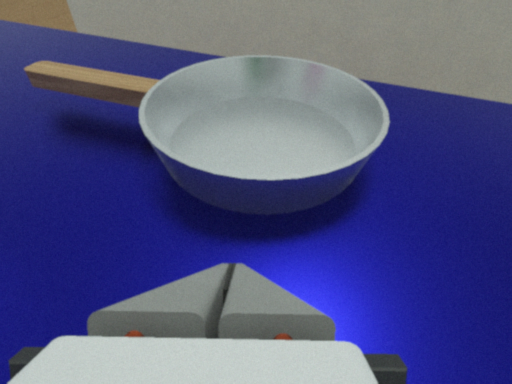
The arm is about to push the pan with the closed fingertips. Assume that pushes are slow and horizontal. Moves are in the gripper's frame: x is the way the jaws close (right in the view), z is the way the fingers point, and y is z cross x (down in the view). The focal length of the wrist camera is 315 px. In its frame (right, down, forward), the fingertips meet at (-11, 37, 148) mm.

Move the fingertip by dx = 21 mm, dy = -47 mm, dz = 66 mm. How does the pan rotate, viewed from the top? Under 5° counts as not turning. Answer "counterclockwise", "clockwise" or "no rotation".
counterclockwise

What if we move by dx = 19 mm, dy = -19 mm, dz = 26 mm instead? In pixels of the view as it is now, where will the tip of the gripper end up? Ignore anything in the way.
(272, 219)

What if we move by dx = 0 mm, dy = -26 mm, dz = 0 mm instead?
(233, 216)

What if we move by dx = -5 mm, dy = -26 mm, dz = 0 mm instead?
(222, 215)
